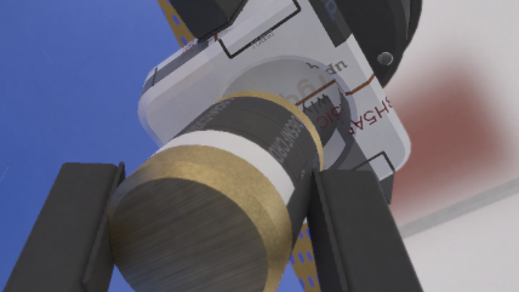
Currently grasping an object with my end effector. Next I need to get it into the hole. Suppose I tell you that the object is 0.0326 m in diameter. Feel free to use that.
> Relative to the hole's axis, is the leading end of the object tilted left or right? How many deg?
Right, 18 degrees
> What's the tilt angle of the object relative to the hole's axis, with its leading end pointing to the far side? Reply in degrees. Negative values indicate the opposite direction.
9
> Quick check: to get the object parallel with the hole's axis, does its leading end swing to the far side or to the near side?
Near side
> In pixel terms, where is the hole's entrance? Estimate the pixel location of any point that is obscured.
[282, 130]
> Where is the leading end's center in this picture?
[257, 153]
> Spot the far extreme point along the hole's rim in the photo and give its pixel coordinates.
[298, 187]
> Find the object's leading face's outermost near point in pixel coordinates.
[243, 97]
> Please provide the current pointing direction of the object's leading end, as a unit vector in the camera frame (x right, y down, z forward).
[0.33, -0.42, 0.85]
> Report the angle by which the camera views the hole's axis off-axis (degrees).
24 degrees
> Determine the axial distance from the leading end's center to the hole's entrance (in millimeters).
14.6 mm
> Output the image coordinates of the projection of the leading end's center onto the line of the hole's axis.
[290, 153]
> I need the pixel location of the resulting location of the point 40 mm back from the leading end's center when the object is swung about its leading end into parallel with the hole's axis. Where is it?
[279, 247]
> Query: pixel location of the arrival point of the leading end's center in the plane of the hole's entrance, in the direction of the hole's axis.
[252, 130]
